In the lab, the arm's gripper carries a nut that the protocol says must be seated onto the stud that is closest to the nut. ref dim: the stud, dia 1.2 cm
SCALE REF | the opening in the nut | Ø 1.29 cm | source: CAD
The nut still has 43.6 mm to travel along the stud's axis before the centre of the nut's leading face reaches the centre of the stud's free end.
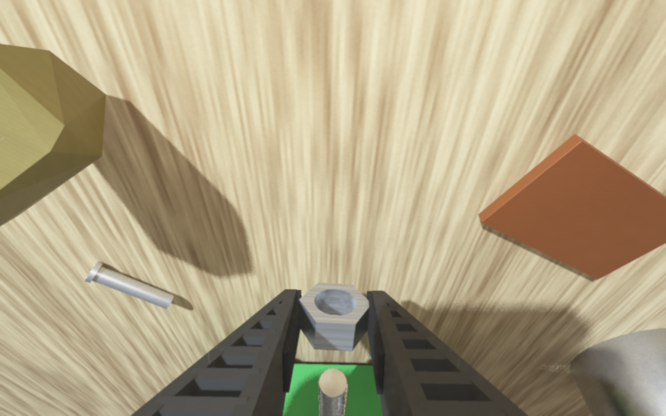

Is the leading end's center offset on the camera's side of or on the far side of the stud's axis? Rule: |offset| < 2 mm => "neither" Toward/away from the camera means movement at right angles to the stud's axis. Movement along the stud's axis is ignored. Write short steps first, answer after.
Leading end at (333, 328), stud at (333, 382)
Gap along the axis ≈ 43.6 mm
Pushed straight on, it lands at (331, 382)
Its miss has a component of 0.1 px away from the camera
Scale that way ≈ 2.61 px/mm
Offset = 0.1 / 2.61 = 0.0 mm
Answer: neither
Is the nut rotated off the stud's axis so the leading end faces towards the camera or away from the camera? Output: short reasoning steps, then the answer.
Leading end at (333, 328)
10 mm back along its center line: (335, 302)
If it were straight, that would be at (333, 311)
The difference has a component of 10.4 px away from the camera
At about 2.95 px/mm, that's 10.4 / 2.95 = 3.5 mm
Its rear end leans asin(3.5 / 10) = 20° that way, so its leading end points towards the camera
Answer: towards
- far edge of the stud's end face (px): (333, 367)
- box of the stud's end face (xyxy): [318, 367, 347, 397]
